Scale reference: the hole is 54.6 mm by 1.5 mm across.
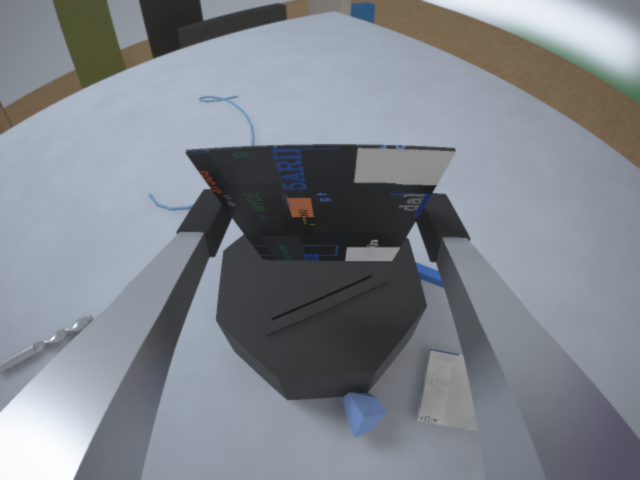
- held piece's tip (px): (327, 260)
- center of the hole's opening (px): (323, 297)
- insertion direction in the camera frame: [0.02, 0.64, 0.77]
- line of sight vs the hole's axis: 30 degrees
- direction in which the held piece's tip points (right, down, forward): [0.05, 0.31, 0.95]
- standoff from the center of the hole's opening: 29.0 mm
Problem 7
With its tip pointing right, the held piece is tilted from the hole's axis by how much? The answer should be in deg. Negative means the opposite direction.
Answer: +1
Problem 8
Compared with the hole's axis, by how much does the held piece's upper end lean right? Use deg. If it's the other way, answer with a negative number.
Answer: -1
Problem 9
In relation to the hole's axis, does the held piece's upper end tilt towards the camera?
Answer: yes
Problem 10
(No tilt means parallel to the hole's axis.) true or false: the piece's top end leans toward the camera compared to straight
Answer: true
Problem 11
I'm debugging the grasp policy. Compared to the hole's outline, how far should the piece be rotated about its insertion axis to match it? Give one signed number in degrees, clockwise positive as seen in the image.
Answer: -28°
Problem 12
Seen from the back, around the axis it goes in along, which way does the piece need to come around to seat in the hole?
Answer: Counterclockwise
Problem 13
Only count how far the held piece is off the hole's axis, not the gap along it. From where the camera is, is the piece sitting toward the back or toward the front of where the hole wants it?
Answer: back
